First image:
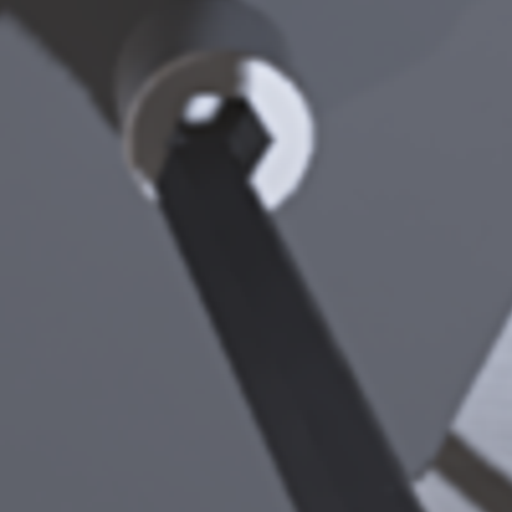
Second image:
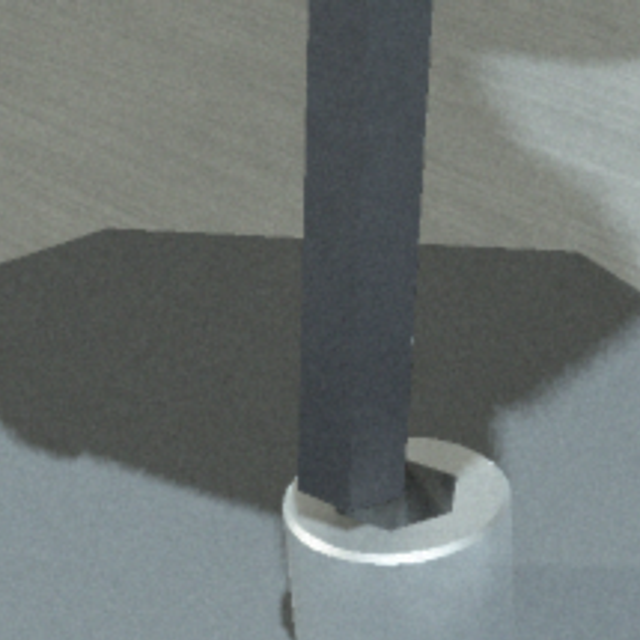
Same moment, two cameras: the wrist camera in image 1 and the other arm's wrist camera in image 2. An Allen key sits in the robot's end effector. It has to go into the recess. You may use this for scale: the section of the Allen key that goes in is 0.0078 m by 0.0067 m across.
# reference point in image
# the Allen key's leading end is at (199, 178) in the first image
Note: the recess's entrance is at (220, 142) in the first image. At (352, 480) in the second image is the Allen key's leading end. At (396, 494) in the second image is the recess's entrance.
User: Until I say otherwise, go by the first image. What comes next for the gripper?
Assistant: Swing the Allen key's back end 7° left and 2° to the near side, pivoting on its tip. Twist it 3° clockwise, as seen from its back end. Move the Allen key 2.2 mm right and 1.7 mm to the near side. Then slide it straight in.
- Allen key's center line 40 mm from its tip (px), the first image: (346, 481)
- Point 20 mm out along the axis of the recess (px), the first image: (252, 275)
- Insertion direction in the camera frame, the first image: [-0.17, -0.66, 0.74]
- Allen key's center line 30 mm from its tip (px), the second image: (369, 45)
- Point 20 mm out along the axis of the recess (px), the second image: (378, 207)
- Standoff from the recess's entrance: 1.6 mm
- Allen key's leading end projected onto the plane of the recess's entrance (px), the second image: (353, 501)
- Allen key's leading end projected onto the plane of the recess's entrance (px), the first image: (196, 168)
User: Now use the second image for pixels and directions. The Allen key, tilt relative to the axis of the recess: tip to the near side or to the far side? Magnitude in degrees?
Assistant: Far side, 5°
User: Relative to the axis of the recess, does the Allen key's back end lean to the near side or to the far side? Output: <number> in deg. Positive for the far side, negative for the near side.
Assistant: -5
